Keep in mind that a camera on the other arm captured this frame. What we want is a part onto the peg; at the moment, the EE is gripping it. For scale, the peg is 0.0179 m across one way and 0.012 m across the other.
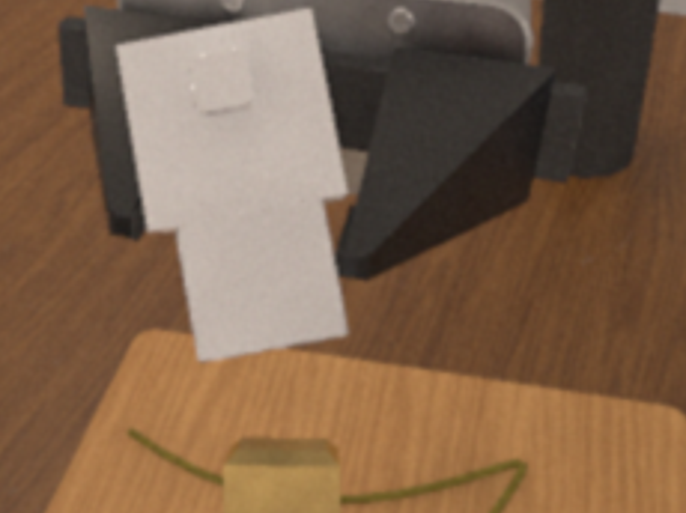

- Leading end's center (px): (275, 343)
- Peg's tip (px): (283, 443)
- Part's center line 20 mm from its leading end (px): (251, 214)
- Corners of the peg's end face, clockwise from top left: (241, 437), (326, 438), (326, 450), (237, 449)
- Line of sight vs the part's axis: 84 deg
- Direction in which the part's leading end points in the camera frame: [0.18, 0.98, -0.11]
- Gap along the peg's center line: 16.7 mm
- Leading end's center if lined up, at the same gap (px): (283, 337)
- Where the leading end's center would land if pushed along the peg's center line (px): (274, 455)
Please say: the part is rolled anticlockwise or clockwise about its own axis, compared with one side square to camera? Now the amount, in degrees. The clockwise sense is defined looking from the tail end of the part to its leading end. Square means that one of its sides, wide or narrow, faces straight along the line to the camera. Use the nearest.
Clockwise, 3 deg
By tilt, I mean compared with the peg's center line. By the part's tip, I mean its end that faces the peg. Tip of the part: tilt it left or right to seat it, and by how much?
Left by 11°
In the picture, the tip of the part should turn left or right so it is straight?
left
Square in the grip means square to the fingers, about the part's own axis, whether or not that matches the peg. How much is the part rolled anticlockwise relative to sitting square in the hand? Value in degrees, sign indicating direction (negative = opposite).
8
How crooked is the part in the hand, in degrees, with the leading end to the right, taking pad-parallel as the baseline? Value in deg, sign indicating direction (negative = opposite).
20
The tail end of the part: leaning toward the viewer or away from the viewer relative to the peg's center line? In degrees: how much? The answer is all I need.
Away, 1 deg
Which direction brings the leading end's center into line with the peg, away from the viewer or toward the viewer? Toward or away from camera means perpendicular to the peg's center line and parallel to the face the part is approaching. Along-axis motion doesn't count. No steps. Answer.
Away
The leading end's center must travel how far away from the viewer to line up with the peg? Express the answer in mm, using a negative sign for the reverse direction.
7.5
